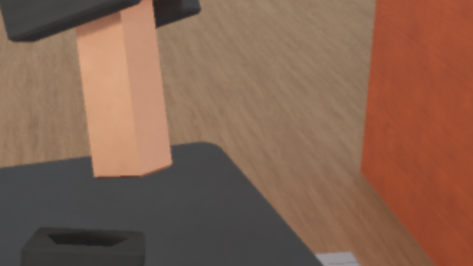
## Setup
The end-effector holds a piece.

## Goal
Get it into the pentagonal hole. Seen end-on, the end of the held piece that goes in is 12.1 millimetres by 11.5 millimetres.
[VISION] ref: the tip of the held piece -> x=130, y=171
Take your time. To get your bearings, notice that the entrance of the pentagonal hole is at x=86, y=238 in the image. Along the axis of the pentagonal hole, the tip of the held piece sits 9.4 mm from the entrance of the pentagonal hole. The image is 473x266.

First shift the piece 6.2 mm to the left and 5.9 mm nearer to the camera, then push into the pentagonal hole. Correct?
No. Tilt the piece's rear end 8.8° to the right and 5.6° further from the camera, pivoting on its tip. Roll it 21.1° anticlockwise, as seen from its rear end. Then make that move, and push it straight in.
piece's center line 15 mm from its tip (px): x=118, y=73
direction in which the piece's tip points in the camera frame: [0.13, 0.99, 0.05]
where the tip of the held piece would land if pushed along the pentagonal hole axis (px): x=129, y=233
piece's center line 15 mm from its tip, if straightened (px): x=133, y=72
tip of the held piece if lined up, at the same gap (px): x=89, y=173
